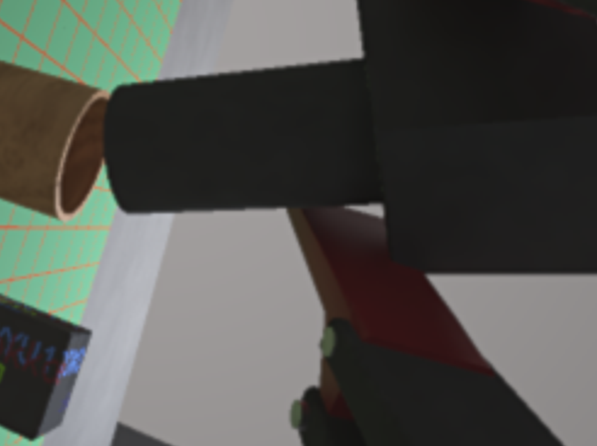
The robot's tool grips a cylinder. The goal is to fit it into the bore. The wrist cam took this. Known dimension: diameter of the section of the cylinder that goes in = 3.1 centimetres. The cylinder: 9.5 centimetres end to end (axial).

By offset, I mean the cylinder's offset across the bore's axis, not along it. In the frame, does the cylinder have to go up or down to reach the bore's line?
It has to go down in the frame.
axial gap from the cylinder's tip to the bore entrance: 12.5 mm
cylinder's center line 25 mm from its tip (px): (230, 140)
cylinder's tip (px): (128, 148)
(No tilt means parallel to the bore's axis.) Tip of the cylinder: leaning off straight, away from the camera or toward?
Away
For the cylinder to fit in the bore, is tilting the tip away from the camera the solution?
No
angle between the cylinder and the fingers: 73.8 deg
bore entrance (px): (87, 155)
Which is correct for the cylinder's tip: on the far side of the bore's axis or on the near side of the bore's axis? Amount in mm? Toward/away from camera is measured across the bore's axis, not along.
9.8 mm to the near side
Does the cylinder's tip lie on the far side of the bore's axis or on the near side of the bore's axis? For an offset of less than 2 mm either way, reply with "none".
near side
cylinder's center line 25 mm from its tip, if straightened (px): (228, 179)
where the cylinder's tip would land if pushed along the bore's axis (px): (81, 133)
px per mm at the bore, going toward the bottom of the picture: 3.9
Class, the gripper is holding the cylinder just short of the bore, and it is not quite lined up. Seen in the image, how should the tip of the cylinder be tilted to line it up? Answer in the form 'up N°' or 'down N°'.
up 19.7°
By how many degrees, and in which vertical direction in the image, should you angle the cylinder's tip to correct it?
19.7° up
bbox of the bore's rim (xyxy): [59, 96, 111, 214]
